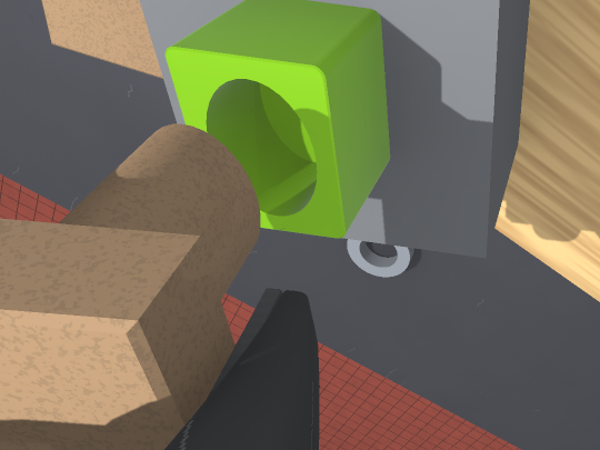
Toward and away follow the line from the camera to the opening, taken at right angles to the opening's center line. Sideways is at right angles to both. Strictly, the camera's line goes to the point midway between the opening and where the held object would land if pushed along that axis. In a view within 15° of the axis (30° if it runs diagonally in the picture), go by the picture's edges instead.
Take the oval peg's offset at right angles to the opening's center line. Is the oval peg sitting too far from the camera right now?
No
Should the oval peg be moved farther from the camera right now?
Yes
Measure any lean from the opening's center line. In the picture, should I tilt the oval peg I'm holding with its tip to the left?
No
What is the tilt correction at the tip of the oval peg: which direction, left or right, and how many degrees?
Right, 3°
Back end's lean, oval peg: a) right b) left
a
